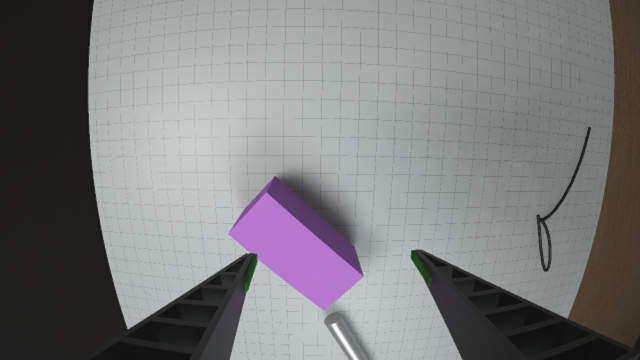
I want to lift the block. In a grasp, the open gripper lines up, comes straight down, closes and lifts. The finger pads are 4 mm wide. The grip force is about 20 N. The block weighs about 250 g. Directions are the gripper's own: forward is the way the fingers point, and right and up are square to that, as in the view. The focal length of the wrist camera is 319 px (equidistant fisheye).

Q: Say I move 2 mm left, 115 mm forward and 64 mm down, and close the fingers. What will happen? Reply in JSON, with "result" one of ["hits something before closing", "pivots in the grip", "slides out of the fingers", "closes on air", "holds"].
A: {"result": "hits something before closing"}

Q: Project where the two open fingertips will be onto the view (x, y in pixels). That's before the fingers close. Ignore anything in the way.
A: [281, 264] and [363, 263]

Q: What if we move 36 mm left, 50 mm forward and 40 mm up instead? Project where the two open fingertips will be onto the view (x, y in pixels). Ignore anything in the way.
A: [208, 154] and [328, 152]

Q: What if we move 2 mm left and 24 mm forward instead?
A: [261, 236] and [394, 234]

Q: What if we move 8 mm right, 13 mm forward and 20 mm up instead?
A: [276, 205] and [422, 203]

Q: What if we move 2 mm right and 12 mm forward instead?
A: [264, 246] and [407, 243]

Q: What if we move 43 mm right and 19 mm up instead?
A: [353, 217] and [495, 212]

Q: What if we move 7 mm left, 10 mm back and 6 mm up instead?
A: [236, 254] and [403, 252]

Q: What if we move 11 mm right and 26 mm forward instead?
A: [286, 235] and [416, 231]
